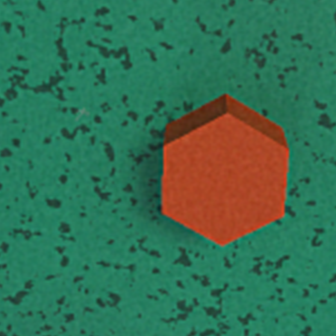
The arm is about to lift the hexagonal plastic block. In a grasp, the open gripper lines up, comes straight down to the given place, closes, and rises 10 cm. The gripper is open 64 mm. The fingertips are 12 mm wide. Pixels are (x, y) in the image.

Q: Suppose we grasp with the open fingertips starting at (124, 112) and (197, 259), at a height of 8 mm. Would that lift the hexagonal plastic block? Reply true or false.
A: false
